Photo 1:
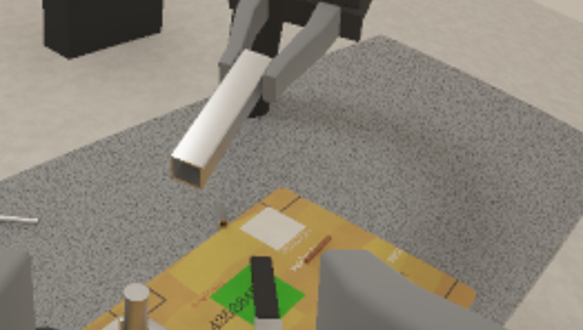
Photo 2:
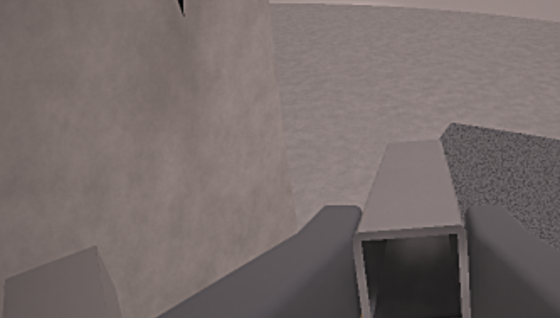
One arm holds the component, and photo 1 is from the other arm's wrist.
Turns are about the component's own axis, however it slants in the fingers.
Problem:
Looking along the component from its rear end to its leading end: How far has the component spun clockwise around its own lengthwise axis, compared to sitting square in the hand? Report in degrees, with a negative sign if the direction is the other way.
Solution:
-5
